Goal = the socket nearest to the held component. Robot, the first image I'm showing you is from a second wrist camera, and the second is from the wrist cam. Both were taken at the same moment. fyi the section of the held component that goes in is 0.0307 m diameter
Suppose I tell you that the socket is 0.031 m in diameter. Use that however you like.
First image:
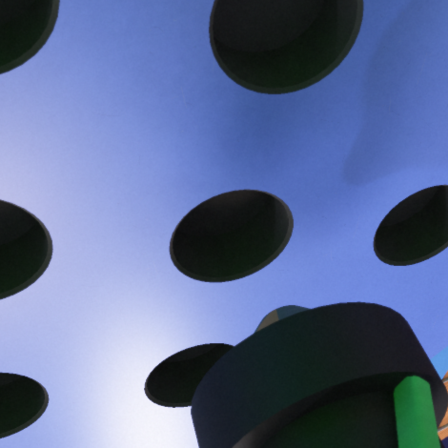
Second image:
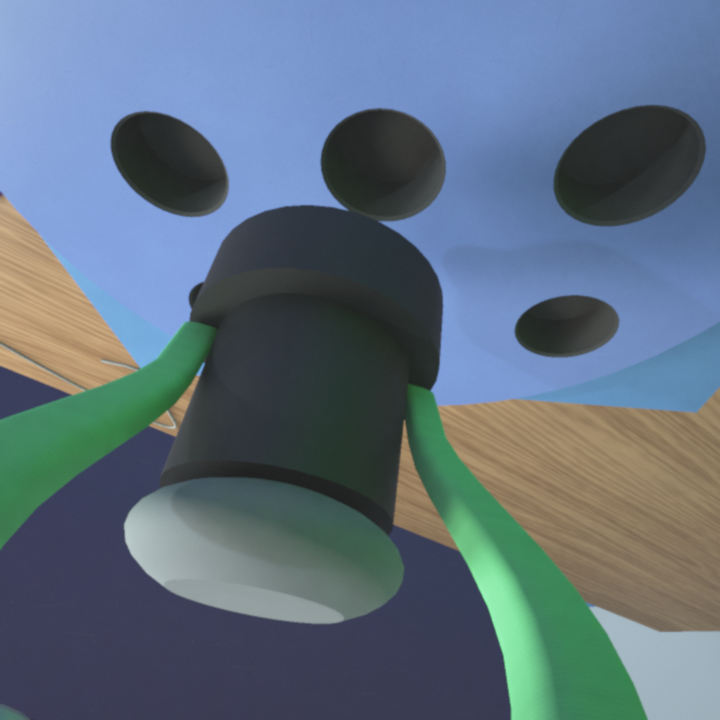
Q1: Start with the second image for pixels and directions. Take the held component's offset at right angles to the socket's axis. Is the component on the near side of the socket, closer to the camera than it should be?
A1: No
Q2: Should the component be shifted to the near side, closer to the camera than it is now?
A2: Yes
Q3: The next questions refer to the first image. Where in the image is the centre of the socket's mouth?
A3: (233, 238)
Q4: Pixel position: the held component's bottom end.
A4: (282, 321)
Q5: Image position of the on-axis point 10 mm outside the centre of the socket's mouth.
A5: (243, 266)
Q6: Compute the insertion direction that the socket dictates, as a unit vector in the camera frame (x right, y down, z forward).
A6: [-0.34, -0.64, 0.69]
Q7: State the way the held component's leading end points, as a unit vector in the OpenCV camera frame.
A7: [-0.34, -0.64, 0.69]
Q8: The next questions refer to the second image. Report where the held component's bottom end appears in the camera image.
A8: (339, 250)
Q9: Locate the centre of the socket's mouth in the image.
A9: (382, 170)
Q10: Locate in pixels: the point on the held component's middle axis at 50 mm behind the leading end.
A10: (298, 422)
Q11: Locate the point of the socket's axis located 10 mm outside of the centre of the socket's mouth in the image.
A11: (377, 194)
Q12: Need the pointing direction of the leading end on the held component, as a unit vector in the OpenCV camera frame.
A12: [0.14, -0.81, 0.57]
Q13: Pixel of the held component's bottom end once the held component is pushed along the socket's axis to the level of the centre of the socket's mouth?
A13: (352, 198)
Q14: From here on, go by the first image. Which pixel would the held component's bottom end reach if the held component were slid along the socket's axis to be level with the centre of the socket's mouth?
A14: (257, 260)
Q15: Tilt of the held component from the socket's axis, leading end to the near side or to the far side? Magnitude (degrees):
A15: 0°
